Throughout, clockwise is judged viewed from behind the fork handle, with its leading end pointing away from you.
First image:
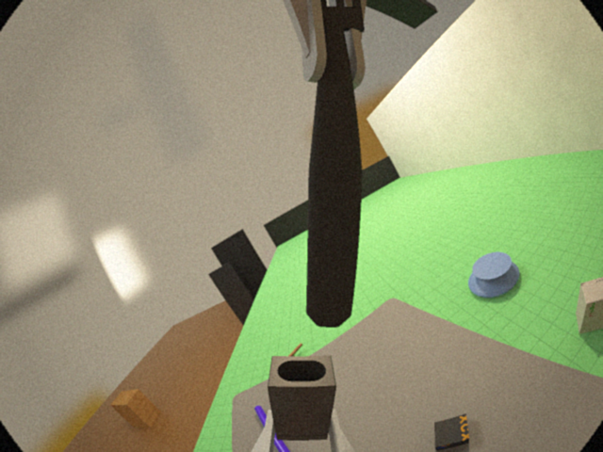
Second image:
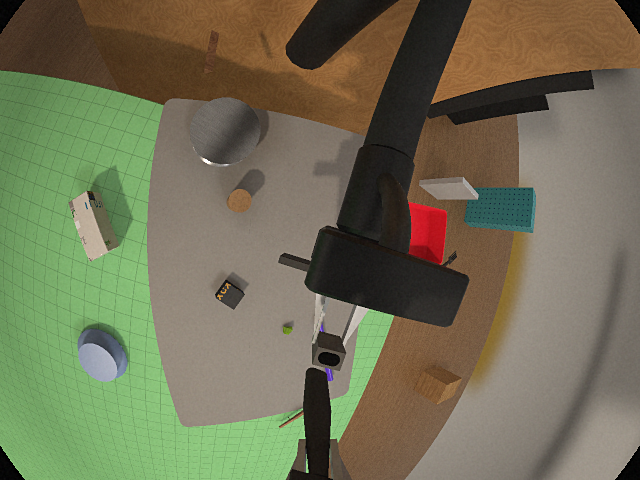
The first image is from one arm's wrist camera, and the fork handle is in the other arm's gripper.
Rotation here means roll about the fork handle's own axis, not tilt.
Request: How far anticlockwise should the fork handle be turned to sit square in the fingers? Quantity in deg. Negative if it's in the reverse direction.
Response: 24
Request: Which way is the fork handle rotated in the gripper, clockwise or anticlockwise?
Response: Clockwise
